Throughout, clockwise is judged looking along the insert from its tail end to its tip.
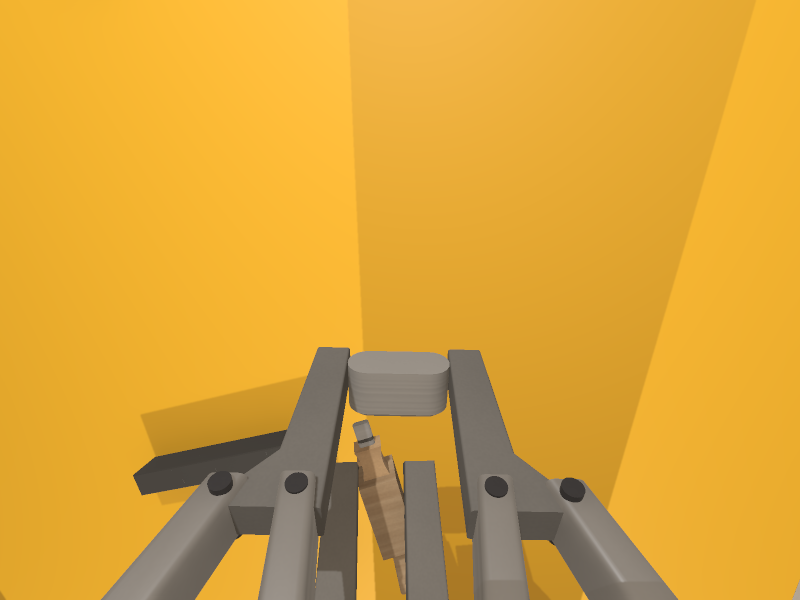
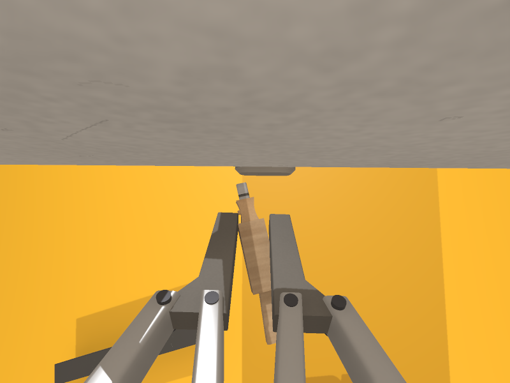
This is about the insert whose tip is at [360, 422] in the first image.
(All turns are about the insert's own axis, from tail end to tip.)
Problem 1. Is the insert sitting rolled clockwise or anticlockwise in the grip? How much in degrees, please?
5° clockwise
